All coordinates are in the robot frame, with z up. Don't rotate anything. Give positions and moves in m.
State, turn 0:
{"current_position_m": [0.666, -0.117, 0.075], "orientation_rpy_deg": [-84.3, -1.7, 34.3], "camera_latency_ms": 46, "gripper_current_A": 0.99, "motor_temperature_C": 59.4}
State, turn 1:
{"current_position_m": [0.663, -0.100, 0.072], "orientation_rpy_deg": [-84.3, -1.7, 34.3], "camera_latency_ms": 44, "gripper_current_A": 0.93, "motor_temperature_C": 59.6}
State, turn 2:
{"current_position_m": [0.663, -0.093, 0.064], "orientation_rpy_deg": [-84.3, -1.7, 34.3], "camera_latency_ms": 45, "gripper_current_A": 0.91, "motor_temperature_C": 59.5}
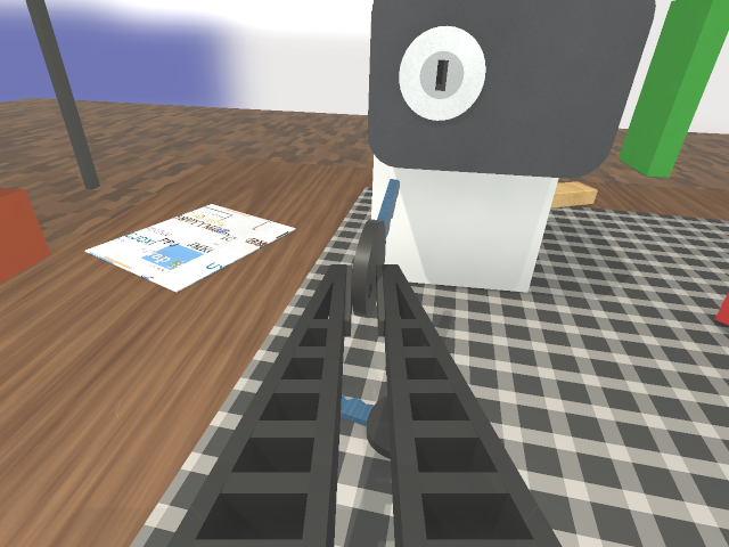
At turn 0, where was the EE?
[0.666, -0.117, 0.075]
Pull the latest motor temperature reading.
59.5 C
